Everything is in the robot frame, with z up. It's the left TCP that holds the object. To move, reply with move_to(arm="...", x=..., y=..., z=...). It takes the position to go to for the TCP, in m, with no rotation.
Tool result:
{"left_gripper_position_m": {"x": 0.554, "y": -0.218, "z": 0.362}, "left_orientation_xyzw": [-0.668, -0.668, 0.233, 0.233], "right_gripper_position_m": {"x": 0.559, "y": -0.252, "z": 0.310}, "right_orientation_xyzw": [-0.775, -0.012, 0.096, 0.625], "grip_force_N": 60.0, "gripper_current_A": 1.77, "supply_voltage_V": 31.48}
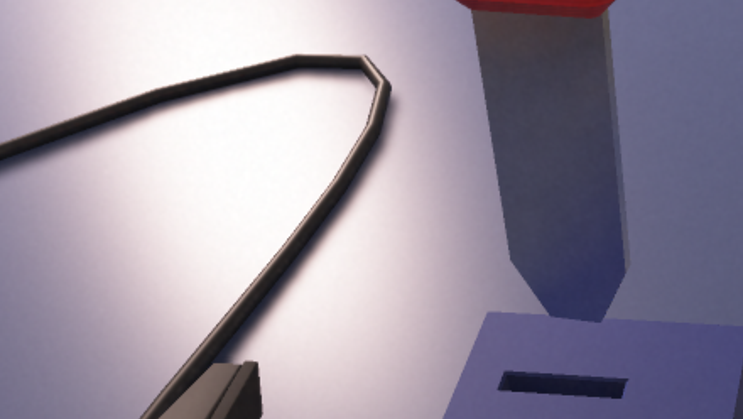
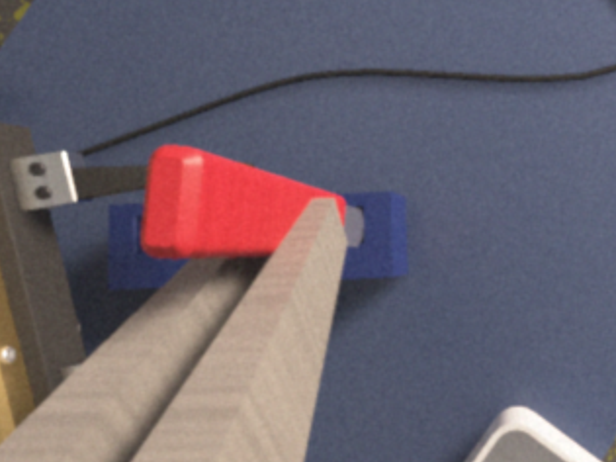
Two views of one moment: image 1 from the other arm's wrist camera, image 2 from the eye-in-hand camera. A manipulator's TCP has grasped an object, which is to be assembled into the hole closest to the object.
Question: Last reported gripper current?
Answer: 1.77 A
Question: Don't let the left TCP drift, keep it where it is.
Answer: move_to(arm="left", x=0.554, y=-0.218, z=0.362)
